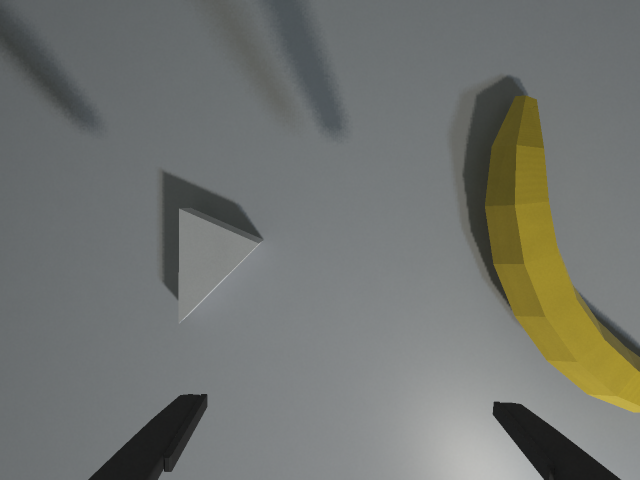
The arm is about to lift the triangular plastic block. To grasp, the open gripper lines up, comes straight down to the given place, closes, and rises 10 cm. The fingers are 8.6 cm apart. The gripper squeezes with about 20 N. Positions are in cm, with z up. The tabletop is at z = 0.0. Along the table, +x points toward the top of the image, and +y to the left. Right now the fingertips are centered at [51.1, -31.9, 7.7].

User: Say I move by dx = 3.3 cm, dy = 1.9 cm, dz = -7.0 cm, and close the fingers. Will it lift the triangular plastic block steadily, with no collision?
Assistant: No.

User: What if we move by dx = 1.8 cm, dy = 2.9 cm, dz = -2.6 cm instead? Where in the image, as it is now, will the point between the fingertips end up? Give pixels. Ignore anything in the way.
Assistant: [267, 319]

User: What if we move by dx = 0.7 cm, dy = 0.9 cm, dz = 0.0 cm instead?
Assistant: [321, 382]

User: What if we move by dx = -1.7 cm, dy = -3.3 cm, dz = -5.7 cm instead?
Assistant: [412, 370]

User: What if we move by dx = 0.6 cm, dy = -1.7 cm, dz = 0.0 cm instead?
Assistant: [406, 384]
